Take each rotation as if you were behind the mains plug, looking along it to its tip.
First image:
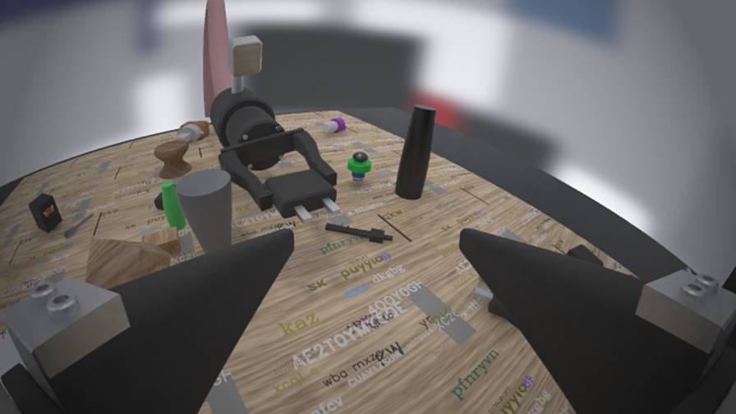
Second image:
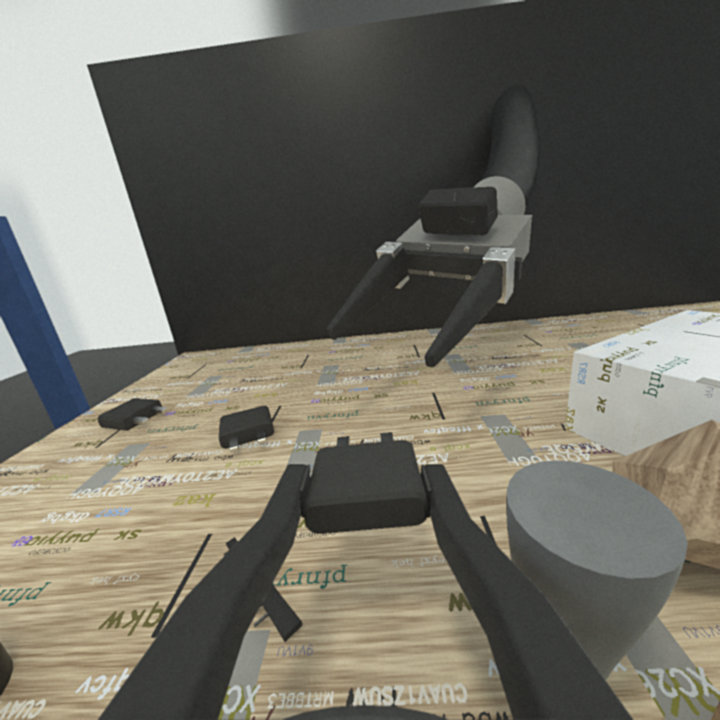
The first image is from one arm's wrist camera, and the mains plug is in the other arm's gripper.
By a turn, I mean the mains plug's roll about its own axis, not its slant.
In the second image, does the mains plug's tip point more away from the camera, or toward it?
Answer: away

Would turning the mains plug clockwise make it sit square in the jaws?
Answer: yes
